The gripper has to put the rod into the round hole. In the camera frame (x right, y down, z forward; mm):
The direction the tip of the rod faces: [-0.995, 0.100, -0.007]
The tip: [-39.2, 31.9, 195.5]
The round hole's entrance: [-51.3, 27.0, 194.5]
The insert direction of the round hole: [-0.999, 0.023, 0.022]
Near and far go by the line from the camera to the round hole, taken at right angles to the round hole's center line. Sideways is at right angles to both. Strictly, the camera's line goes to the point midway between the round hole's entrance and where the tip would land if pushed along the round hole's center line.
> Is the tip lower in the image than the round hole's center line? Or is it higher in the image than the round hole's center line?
lower
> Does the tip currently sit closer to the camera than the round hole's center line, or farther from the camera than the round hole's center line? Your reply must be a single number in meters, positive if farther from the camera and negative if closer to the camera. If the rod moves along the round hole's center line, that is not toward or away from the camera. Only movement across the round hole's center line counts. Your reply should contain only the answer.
0.0020
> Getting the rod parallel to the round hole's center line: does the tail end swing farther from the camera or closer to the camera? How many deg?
closer, 1.0°
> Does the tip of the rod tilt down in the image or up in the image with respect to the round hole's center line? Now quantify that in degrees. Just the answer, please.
down, 4.6°
